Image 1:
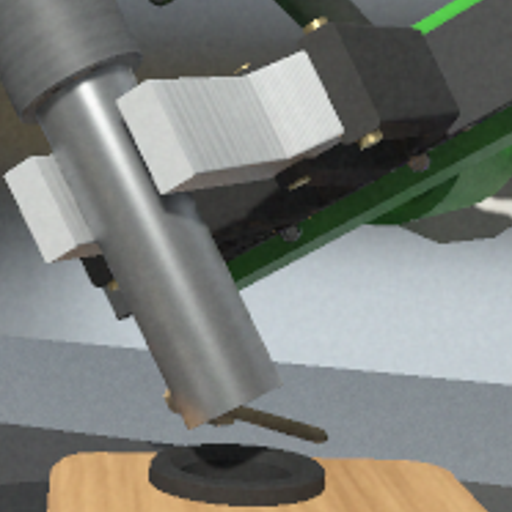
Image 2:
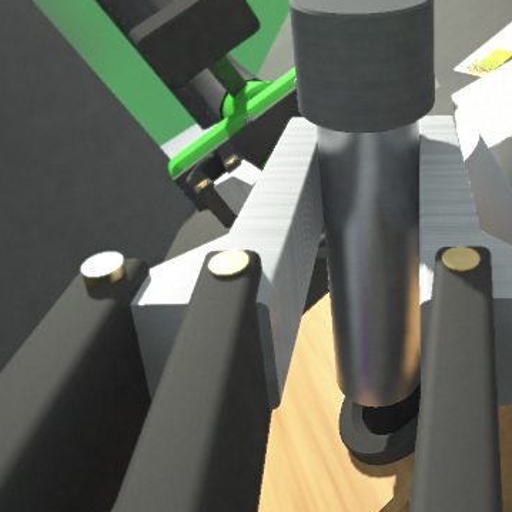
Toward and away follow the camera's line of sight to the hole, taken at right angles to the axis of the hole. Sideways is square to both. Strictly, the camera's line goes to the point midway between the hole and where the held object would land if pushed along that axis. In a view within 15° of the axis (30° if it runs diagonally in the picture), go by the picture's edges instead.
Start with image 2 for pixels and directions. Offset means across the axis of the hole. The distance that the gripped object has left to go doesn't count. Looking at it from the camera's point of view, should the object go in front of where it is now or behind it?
behind

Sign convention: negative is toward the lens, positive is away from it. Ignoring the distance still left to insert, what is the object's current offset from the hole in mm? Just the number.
-4.2

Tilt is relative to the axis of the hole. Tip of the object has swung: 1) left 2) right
1
